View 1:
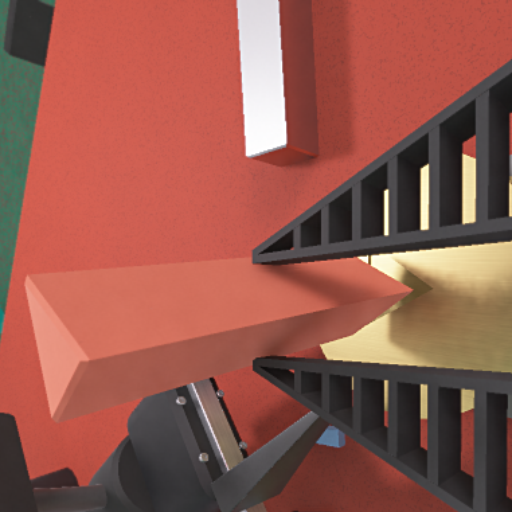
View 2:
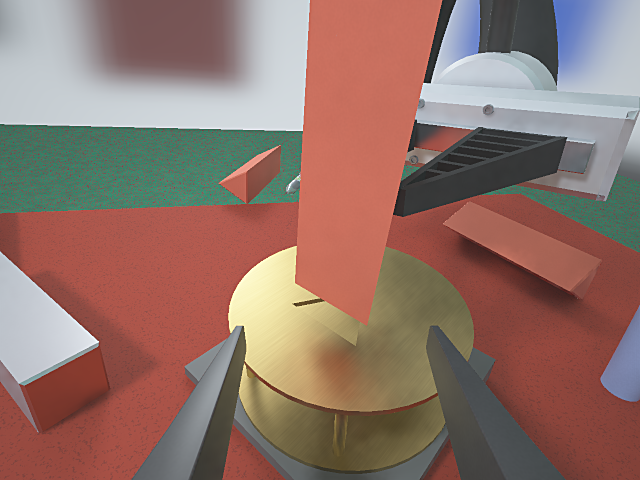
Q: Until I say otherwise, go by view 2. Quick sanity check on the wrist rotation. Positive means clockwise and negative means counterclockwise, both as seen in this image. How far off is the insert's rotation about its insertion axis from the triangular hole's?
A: -6°

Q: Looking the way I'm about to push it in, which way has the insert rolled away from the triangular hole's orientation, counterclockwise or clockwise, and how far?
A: Counterclockwise, 6°.

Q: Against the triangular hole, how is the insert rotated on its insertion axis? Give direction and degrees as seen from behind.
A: Anticlockwise 6°

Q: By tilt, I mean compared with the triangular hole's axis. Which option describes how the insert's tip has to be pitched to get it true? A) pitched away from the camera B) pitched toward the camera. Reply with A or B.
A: B

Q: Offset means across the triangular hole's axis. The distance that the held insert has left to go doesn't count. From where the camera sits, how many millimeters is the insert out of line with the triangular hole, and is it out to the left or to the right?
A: 1.7 mm, to the right

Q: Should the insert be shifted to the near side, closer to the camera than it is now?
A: No

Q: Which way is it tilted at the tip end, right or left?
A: left

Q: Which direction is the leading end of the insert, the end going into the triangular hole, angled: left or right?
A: left

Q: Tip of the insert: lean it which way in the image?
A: Right
